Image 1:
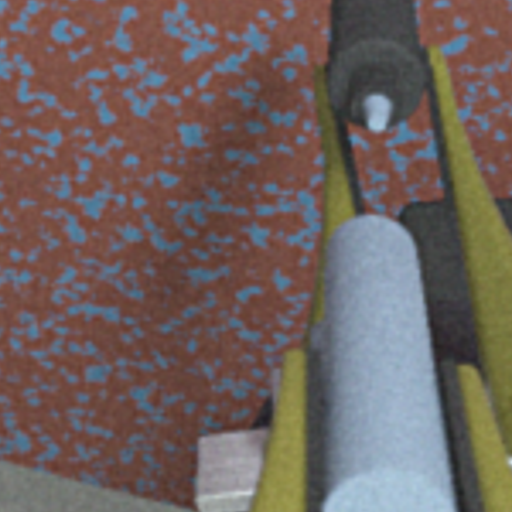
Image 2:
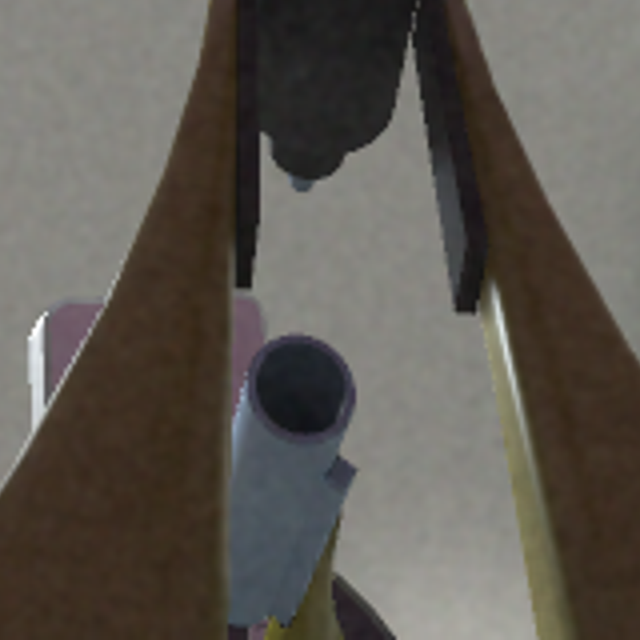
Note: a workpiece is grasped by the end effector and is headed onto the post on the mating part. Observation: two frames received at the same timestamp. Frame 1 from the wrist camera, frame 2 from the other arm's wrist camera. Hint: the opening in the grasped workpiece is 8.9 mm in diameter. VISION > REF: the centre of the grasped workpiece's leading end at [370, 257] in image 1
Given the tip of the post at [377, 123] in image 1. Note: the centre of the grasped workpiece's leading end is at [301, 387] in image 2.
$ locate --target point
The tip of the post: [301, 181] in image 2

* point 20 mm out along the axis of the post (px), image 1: [380, 193]
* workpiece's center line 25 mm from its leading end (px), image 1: [376, 351]
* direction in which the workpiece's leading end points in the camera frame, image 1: [0.09, -0.24, 0.97]
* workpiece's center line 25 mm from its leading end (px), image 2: [270, 481]
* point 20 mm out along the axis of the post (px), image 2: [281, 305]
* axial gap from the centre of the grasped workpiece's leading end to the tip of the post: 23 mm
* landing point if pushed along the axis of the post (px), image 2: [327, 249]
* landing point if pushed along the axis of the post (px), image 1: [368, 172]

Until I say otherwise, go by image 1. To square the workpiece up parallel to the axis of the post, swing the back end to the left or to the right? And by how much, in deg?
0.9° left

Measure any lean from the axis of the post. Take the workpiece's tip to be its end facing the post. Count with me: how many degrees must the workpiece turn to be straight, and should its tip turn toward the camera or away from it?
7.8 degrees, toward the camera.

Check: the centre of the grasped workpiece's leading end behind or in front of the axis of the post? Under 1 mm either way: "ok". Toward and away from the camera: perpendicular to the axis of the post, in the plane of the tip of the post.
behind

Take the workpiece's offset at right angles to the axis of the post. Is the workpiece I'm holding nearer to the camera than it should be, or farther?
It's farther than it should be.

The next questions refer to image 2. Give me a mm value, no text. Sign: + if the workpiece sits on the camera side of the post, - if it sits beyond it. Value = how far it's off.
6

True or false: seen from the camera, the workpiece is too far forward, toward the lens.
True
